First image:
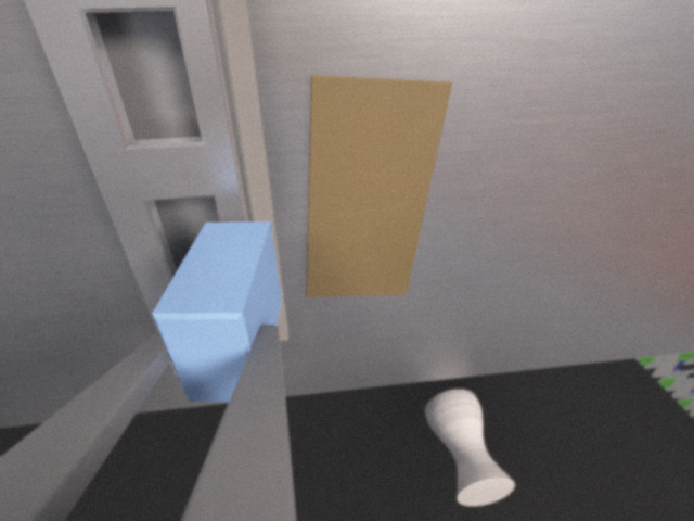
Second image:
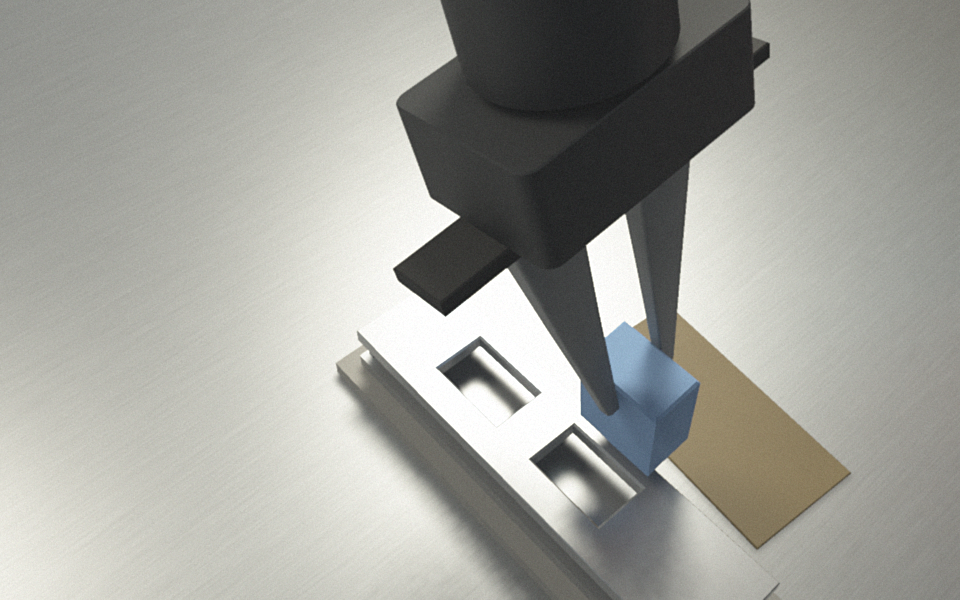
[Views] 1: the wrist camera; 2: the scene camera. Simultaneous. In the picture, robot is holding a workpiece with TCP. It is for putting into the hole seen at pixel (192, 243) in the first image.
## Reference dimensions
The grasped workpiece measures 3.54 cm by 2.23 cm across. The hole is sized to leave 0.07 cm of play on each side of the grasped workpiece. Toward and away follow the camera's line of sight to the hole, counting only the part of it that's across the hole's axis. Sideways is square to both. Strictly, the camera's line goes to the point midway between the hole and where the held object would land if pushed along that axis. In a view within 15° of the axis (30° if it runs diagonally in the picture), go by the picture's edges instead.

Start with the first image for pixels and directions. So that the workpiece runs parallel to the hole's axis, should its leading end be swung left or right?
Left
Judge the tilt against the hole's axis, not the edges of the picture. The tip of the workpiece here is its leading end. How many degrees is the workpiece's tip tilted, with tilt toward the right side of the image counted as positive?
7°
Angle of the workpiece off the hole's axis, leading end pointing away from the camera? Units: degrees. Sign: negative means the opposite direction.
-3
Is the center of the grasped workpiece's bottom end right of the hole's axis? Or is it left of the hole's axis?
Right
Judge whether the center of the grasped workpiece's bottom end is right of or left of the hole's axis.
Right
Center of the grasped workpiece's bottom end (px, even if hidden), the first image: (247, 262)
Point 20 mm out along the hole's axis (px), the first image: (181, 273)
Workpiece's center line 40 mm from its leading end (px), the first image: (218, 344)
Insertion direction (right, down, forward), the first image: [-0.12, -0.57, 0.81]
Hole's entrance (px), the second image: (586, 473)
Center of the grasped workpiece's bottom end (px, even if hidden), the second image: (633, 427)
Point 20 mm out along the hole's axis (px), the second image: (591, 448)
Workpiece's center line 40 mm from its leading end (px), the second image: (638, 378)
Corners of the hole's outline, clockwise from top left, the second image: (531, 459), (574, 424), (642, 487), (598, 525)
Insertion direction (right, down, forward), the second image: [-0.01, 0.61, 0.79]
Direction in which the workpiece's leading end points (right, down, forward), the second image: [0.08, 0.54, 0.84]
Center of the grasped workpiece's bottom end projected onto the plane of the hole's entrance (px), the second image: (628, 444)
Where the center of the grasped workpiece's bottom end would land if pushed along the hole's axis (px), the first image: (249, 243)
